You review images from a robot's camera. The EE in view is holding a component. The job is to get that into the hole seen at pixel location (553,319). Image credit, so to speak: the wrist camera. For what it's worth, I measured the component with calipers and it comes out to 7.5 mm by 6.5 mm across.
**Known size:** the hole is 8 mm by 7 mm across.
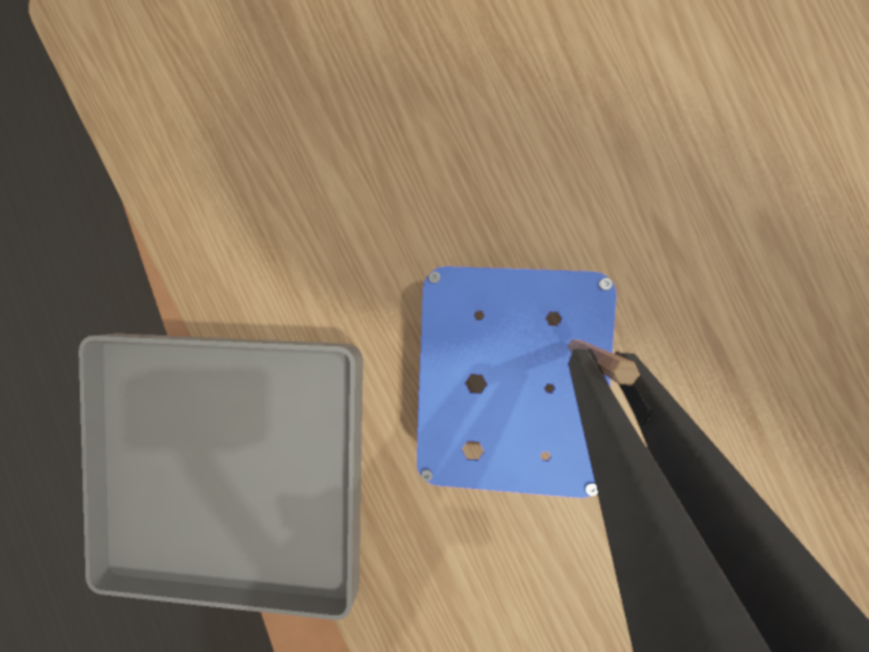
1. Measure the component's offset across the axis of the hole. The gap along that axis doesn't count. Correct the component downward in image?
No
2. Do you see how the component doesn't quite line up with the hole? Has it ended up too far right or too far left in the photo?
It's ended up too far right.
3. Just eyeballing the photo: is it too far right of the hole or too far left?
It's too far right.
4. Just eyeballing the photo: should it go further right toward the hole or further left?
It should go further left.
